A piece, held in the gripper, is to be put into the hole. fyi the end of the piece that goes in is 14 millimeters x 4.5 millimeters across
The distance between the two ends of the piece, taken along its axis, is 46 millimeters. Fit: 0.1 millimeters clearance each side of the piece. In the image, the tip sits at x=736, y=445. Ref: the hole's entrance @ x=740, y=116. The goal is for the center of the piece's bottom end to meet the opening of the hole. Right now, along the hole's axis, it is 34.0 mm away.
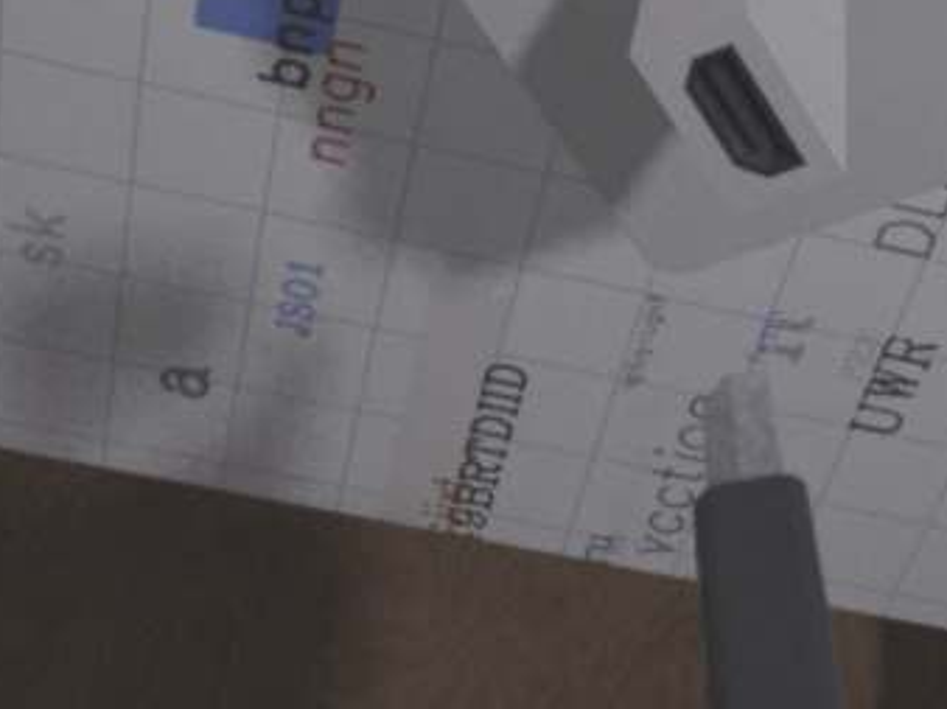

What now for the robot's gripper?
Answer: Tilt the piece's tail end 10 degrees to the left and 5 degrees further from the camera, pivoting on its tip. Twist it 25 degrees anticlockwise, as seen from its tail end. Shift the piece 2.1 mm to the left and 1.0 mm further from the camera. Then guide it straight in.
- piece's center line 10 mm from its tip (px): x=754, y=582
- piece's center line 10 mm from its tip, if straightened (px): x=725, y=592
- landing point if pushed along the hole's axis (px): x=763, y=109
